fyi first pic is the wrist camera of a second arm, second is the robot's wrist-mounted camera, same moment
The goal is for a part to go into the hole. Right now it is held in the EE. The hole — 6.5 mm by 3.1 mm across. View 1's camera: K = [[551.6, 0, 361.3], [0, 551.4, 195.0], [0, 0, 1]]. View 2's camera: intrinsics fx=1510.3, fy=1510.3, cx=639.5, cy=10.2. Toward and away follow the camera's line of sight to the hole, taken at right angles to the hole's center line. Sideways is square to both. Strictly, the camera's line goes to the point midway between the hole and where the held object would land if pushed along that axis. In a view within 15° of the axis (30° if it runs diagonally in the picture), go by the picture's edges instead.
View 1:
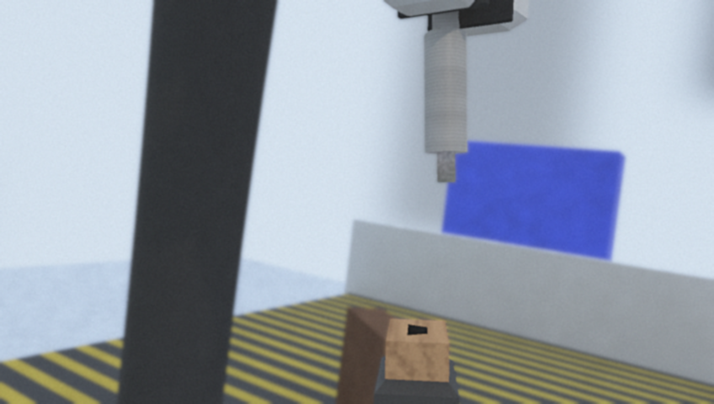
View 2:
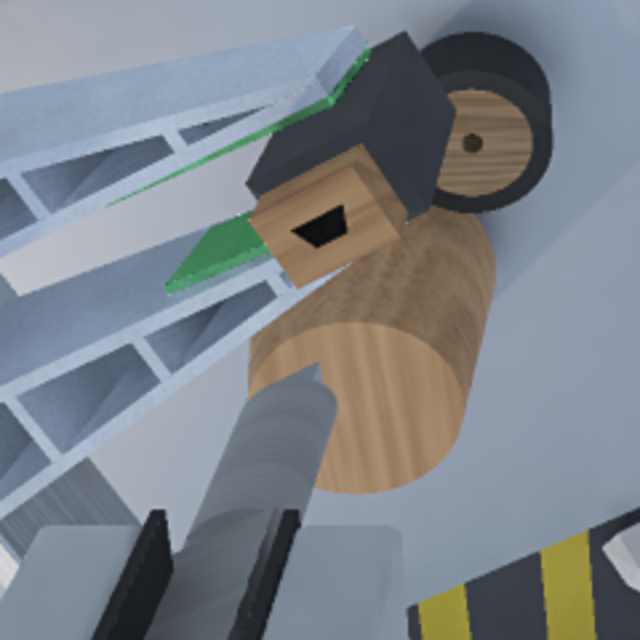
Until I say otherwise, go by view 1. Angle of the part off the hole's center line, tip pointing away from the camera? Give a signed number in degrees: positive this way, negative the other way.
-1.1
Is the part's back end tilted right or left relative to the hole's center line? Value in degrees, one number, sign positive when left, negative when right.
1.2
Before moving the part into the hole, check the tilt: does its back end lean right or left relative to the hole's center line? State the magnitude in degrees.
Left, 1.2°
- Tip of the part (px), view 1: (445, 182)
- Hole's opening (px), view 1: (417, 329)
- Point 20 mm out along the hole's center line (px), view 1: (419, 202)
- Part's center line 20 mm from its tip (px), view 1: (445, 53)
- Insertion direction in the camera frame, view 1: [-0.01, 1.00, 0.04]
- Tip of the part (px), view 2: (298, 386)
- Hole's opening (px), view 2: (324, 229)
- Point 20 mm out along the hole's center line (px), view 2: (281, 332)
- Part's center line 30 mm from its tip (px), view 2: (212, 617)
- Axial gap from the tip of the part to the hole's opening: 23.2 mm
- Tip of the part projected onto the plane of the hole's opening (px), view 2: (345, 259)
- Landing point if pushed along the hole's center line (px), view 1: (443, 331)
